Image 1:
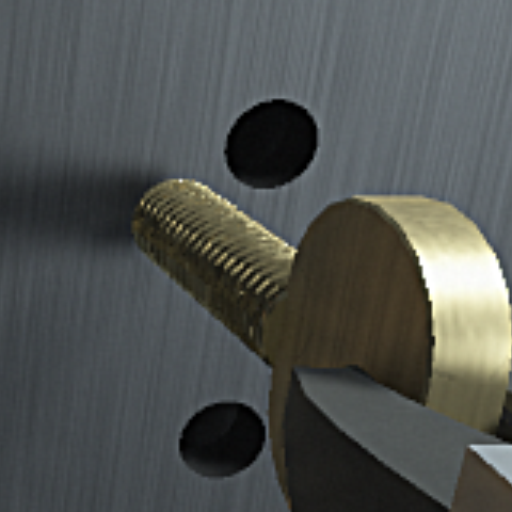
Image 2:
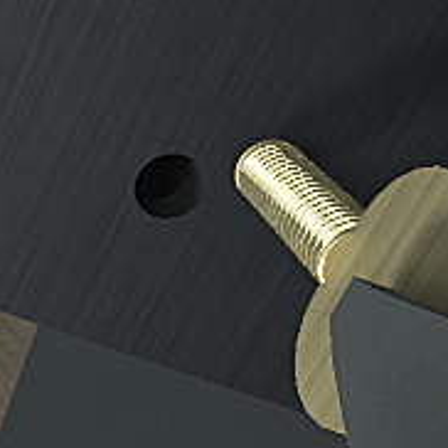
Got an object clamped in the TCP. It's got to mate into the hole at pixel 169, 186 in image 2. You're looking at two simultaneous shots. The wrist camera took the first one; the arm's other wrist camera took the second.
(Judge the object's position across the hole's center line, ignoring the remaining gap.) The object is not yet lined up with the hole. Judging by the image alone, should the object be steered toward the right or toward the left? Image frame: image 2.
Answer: Toward the left
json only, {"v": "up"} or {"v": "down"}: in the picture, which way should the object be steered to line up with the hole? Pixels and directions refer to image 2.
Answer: {"v": "down"}
